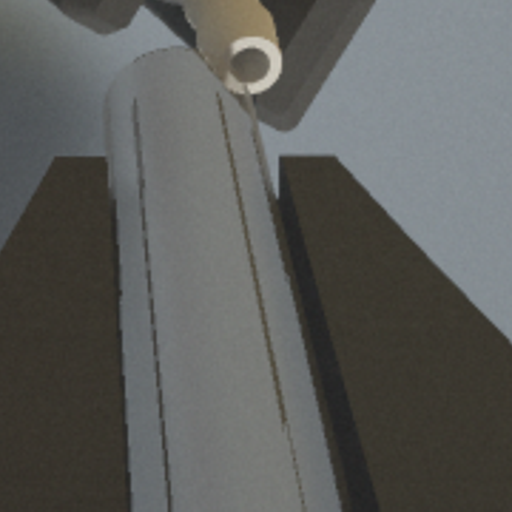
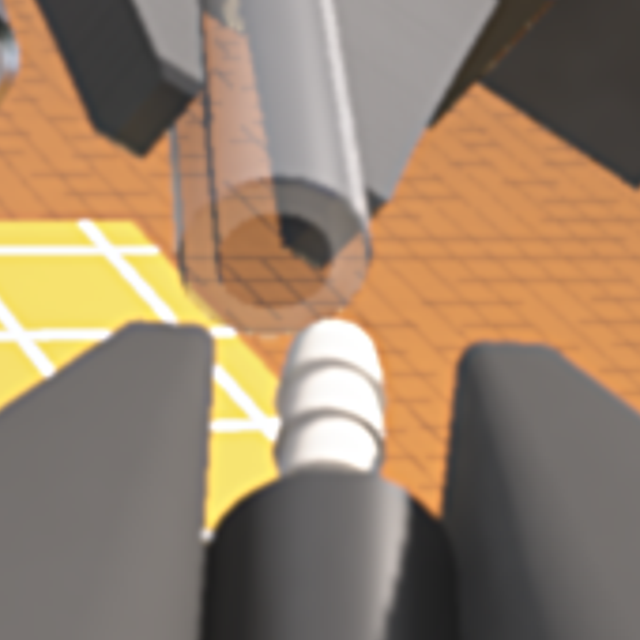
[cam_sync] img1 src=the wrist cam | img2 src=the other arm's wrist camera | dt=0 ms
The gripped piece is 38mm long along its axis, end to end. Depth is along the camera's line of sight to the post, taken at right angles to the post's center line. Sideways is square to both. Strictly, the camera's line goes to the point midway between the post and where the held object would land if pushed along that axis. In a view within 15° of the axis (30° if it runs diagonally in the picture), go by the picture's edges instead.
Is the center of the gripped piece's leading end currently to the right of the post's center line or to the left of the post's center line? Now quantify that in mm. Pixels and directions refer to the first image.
5.9 mm left

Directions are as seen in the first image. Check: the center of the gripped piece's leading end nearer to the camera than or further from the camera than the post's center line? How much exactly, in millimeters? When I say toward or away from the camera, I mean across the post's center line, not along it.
0.2 mm further

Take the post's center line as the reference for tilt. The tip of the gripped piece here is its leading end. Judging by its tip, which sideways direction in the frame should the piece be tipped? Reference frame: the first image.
Left

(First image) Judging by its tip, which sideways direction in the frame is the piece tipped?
Right
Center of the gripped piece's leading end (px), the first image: [177, 110]
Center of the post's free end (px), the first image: [250, 65]
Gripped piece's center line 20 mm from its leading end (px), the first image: [210, 336]
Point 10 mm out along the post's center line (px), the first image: [291, 156]
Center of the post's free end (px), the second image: [329, 357]
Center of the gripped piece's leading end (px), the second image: [274, 261]
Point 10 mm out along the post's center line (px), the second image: [330, 260]
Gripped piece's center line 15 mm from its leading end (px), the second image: [257, 109]
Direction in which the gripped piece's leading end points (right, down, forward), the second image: [0.02, 0.67, -0.74]
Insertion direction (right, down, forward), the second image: [-0.07, 0.62, -0.78]
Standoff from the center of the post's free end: 1.5 mm
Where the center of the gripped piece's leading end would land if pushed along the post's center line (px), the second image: [273, 276]
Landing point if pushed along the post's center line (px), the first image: [173, 97]
